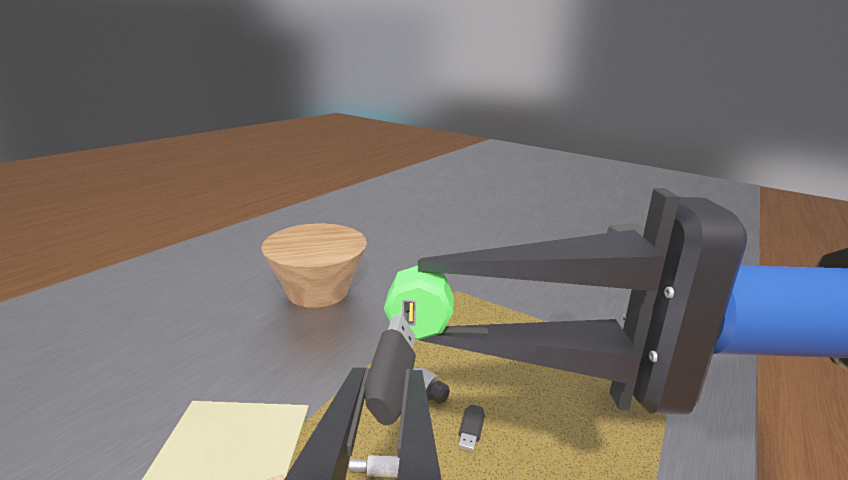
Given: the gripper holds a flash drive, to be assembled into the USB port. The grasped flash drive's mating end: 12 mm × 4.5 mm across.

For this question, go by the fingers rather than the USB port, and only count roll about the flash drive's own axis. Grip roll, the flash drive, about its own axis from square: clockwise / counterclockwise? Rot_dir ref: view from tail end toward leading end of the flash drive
counterclockwise
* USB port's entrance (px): [409, 313]
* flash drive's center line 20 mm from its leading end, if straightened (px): [398, 356]
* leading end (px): [404, 325]
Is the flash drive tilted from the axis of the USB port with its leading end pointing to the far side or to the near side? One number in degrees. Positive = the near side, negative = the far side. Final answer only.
6
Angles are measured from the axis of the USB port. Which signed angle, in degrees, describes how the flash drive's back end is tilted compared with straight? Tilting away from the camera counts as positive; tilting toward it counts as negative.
+6°
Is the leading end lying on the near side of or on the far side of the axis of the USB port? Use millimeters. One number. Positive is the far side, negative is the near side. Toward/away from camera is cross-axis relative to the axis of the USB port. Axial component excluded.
-10.0
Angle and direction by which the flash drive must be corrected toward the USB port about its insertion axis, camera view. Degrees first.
30° clockwise
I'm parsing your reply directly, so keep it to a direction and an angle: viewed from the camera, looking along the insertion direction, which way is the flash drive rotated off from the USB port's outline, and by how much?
counterclockwise 30°
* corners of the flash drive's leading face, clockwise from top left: [391, 316], [401, 313], [416, 335], [406, 338]
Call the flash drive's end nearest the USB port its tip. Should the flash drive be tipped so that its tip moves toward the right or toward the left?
Its tip should move toward the left.
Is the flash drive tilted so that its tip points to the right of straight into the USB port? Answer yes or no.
yes
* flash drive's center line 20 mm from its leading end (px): [394, 360]
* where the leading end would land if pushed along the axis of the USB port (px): [410, 294]
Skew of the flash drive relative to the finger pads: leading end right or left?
right
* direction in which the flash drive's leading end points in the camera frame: [0.13, -0.45, 0.88]
